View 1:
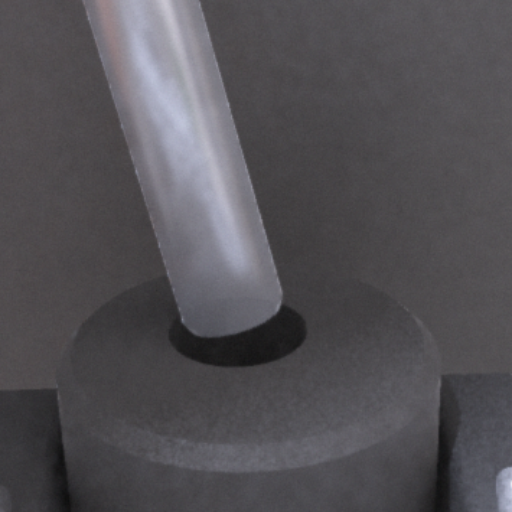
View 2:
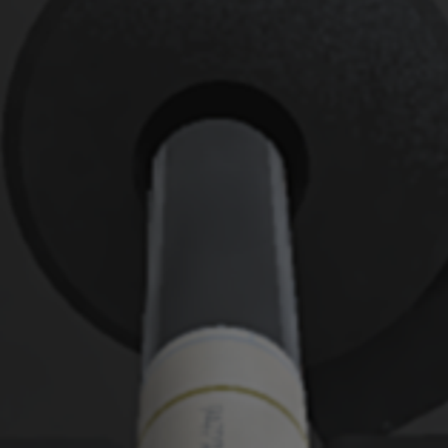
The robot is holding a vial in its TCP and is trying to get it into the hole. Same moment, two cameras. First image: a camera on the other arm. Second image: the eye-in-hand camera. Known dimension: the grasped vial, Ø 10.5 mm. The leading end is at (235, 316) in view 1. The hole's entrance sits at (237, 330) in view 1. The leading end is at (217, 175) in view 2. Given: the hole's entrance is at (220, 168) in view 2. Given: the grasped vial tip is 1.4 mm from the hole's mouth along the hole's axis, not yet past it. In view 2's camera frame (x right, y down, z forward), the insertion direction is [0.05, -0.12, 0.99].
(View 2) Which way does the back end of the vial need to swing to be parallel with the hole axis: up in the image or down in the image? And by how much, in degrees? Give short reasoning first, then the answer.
Leading end at (217, 175)
30 mm back along its center line: (221, 359)
If it were straight, that would be at (223, 243)
The difference has a component of 119.7 px down in the image
At about 14.85 px/mm, that's 119.7 / 14.85 = 8.1 mm
Its back end leans asin(8.1 / 30) = 16° that way, so its leading end points up in the image
Answer: up, 16°

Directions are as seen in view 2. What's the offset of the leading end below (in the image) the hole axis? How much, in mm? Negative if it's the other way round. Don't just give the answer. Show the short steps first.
Leading end at (217, 175), hole at (220, 168)
Gap along the axis ≈ 1.4 mm
Pushed straight in, it lands at (217, 173)
Its miss has a component of 5.0 px down in the image
Scale that way ≈ 12.48 px/mm
Offset = 5.0 / 12.48 = 0.4 mm
Answer: 0.4
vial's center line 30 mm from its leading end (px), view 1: (149, 29)
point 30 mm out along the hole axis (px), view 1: (225, 42)
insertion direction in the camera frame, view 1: [0.05, 0.92, 0.40]
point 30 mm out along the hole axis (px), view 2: (227, 233)
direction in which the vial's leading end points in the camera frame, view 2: [0.06, -0.38, 0.92]
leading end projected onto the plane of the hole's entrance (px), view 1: (235, 328)

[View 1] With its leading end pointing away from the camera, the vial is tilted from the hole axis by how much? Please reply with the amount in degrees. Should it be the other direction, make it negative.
-8

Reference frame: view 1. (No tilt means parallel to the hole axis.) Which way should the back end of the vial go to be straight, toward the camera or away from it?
Toward the camera, by 8°.
